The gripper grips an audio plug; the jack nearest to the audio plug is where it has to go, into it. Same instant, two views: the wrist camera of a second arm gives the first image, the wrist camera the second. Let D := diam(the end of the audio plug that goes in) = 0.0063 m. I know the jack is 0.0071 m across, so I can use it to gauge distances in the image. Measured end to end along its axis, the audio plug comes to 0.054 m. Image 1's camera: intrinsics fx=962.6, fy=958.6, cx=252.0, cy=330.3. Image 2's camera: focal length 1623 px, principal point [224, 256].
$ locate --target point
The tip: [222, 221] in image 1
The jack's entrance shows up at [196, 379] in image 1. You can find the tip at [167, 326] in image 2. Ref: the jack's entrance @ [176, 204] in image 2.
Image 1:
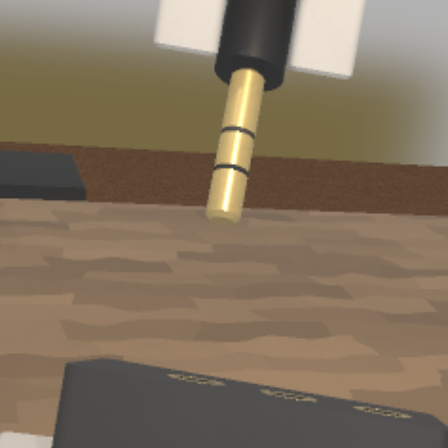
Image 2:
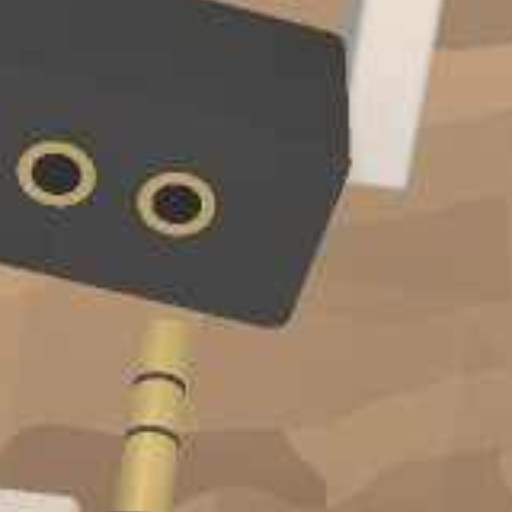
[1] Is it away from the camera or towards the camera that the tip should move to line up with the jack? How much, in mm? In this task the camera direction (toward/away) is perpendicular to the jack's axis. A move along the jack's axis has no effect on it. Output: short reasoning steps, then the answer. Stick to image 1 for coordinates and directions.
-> Image 1: tip at [222, 221], jack at [196, 379]
Image 2: tip at [167, 326], jack at [176, 204]
Let g be the gap along the axis, d the offset away from image 1's camera, and s the offset to the right in image 1
s ≈ -0.2 mm
In image 1 it looks 29.2 mm out along the axis: 1.0 g + 0.07 d = 29.2
In image 2 it looks 15.3 mm out along the axis: 0.59 g + 0.81 d - 0.05 s = 15.3
Solving: g = 29.4 mm, d = -2.5 mm
Final answer: away, 2.5 mm
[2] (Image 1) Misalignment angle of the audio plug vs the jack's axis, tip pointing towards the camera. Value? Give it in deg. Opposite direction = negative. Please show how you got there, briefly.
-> If it were straight, the audio plug would be seen about 95° from end-on
It's seen about 110° from end-on
Its back end leans 110 - 95 = 15° away from the camera, so its tip points towards the camera
Final answer: 15
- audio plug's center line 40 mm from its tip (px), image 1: [257, 27]
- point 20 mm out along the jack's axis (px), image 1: [214, 273]
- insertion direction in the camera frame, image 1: [-0.17, 0.99, 0.01]
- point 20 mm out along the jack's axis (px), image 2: [167, 293]
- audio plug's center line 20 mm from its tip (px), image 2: [149, 465]
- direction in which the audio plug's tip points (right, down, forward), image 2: [0.09, -0.78, 0.62]
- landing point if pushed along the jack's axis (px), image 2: [180, 190]
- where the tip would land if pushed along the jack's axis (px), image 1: [195, 380]
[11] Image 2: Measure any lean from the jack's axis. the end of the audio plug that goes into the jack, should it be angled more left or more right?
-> left
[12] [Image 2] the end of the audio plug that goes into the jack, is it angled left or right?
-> right
